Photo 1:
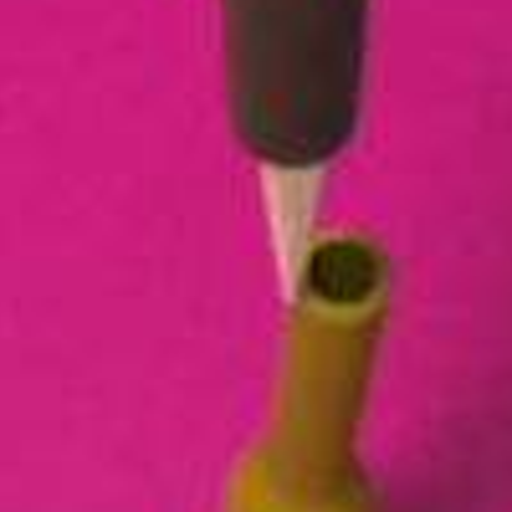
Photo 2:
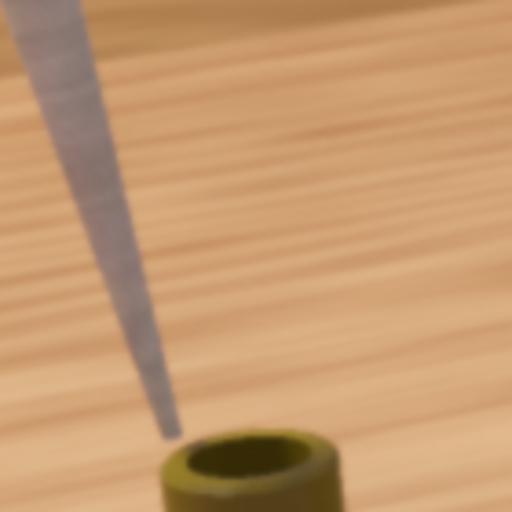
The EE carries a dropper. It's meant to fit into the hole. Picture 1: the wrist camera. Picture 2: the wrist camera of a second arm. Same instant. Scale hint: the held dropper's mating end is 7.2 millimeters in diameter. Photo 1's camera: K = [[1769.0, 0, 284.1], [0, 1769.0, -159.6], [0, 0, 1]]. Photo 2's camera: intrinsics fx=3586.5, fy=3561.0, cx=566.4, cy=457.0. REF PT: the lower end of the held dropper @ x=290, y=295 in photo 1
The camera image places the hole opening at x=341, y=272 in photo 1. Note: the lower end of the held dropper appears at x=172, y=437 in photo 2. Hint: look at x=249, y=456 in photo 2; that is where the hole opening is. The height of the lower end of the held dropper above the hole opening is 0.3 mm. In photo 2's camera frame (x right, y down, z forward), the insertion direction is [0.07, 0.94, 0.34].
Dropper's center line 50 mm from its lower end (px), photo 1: x=292, y=113
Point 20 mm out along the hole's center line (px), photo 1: x=359, y=181
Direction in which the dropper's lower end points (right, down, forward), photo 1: [0.00, 0.54, 0.84]
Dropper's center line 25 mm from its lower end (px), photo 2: x=63, y=77
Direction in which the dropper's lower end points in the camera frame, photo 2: [0.24, 0.91, 0.33]
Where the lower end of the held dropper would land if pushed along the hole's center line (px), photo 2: x=173, y=441
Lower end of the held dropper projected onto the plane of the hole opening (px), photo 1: x=290, y=296
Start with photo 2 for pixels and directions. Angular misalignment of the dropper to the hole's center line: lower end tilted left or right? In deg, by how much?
Right, 10°
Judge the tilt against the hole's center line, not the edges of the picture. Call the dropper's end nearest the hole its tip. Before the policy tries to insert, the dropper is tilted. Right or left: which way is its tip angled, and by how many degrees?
Right, 10 degrees
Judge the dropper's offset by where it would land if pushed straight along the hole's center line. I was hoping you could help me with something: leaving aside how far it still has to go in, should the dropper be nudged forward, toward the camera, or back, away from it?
forward
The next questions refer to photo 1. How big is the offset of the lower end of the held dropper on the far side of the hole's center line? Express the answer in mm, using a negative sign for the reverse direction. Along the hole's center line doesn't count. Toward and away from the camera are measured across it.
-4
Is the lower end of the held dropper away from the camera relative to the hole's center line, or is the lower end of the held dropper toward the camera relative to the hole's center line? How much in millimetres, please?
Toward, 4 mm
